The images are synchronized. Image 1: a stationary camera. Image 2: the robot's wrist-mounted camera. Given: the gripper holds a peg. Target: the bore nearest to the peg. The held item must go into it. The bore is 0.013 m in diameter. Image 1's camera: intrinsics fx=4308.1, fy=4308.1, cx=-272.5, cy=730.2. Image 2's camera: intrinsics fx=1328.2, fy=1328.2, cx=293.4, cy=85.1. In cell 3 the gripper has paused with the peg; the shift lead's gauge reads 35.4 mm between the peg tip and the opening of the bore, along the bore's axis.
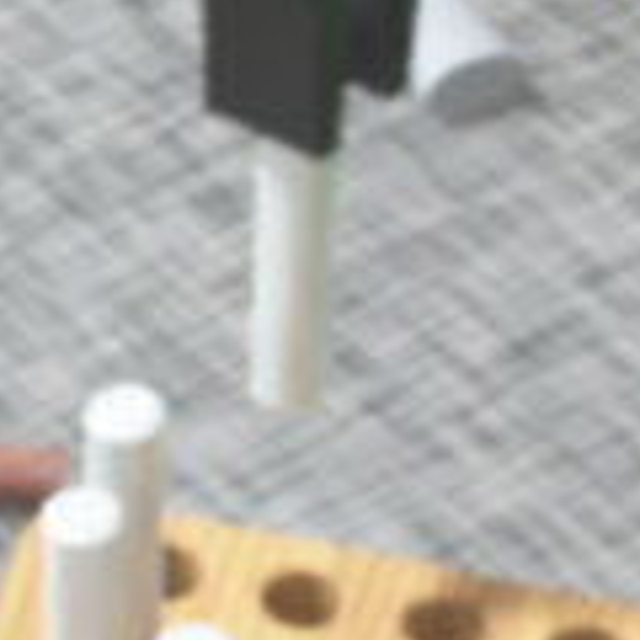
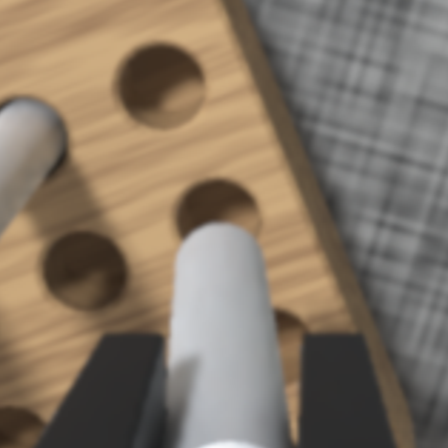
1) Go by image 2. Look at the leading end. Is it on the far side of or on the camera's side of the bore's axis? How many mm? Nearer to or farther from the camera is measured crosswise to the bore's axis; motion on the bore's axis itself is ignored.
7 mm to the camera's side

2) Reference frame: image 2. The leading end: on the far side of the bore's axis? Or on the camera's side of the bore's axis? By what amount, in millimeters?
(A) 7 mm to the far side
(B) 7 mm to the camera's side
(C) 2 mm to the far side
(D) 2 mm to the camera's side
B

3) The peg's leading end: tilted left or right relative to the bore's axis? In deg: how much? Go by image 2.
4 degrees left

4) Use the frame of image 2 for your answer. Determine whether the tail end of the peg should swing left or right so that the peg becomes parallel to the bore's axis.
left

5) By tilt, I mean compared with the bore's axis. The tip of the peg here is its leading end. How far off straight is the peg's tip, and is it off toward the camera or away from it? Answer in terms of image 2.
5°, away from the camera

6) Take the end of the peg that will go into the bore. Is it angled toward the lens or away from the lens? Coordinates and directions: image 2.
Away from the lens

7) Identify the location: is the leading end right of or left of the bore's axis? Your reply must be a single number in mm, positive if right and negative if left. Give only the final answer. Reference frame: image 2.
1
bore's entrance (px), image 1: (303, 596)
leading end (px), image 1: (288, 396)
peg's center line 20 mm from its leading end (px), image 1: (293, 284)
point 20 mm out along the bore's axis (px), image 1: (308, 501)
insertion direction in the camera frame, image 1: [0.06, 0.69, 0.72]
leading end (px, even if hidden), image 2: (220, 264)
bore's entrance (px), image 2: (218, 223)
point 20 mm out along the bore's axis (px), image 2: (207, 269)
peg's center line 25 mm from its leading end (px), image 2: (223, 332)
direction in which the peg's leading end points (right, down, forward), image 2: [-0.07, -0.15, 0.99]
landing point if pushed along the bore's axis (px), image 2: (238, 182)
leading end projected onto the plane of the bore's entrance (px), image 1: (280, 567)
